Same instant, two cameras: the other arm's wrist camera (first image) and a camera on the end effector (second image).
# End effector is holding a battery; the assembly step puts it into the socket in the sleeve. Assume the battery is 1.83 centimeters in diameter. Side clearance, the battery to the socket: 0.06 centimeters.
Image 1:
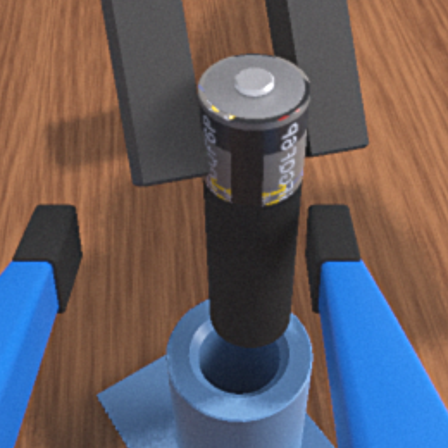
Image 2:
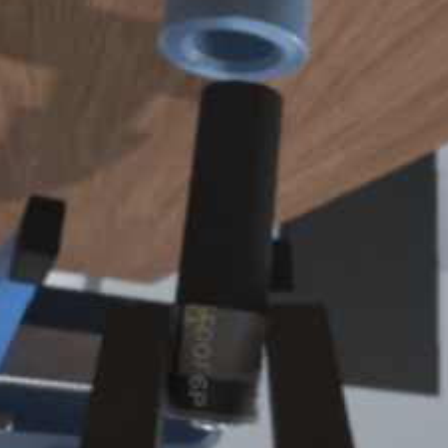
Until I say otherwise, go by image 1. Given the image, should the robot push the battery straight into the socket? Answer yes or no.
No. Shift the battery 2.5 mm to the left and 3.2 mm nearer to the camera. Then push it straight in.
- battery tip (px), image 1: [250, 313]
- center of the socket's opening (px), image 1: [239, 352]
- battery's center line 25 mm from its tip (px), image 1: [251, 243]
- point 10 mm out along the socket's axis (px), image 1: [239, 328]
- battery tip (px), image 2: [242, 94]
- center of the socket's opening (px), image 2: [231, 52]
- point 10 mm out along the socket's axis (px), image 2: [227, 92]
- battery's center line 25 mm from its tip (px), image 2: [230, 206]
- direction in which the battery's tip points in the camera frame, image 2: [0.11, -0.92, 0.37]
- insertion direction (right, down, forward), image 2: [0.11, -0.92, 0.37]
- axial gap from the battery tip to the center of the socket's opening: 10.9 mm
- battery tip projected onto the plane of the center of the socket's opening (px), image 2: [246, 50]
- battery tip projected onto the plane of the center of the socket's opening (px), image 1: [249, 340]
